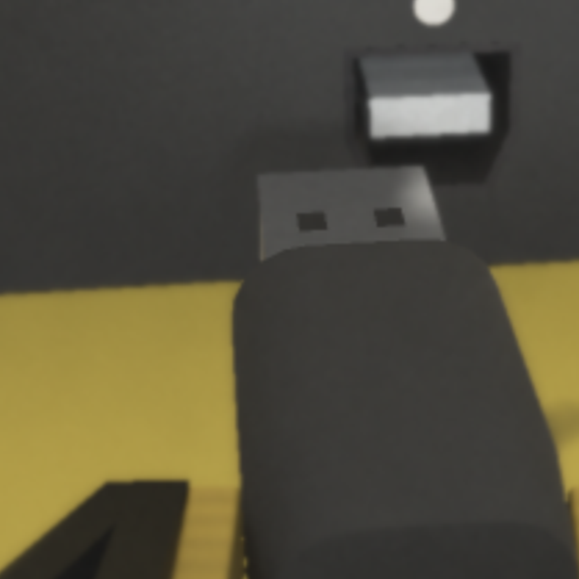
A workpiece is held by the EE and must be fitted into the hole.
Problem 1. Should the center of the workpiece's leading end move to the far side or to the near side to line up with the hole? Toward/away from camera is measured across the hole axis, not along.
near side
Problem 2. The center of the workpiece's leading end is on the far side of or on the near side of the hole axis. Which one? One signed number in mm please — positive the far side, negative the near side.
1.0
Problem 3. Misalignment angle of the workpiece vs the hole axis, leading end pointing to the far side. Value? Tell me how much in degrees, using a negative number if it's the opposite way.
0
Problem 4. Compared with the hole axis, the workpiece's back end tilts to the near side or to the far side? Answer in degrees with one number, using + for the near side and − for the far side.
0
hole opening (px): [432, 121]
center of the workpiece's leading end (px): [340, 235]
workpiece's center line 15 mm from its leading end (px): [373, 397]
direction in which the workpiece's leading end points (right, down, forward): [-0.12, -0.42, 0.90]
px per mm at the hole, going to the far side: 17.2
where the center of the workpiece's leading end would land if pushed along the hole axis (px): [327, 168]
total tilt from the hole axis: 0 degrees
